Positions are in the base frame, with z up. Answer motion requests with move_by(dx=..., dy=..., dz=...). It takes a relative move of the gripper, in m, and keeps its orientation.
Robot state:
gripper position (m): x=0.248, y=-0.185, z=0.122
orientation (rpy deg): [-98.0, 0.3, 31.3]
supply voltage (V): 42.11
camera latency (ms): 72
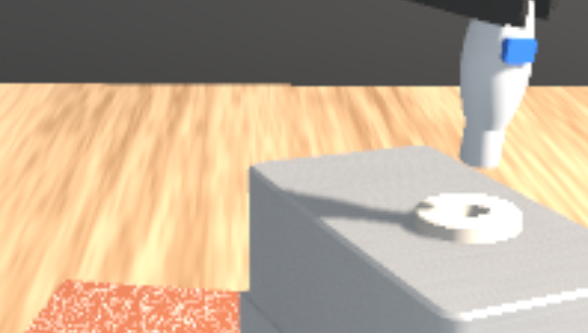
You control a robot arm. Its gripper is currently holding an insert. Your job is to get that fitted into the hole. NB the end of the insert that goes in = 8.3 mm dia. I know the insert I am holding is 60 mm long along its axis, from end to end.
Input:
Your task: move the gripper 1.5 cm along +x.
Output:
move_by(dx=0.015, dy=0.000, dz=0.000)

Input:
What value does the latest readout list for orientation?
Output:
[-98.0, 0.3, 31.3]
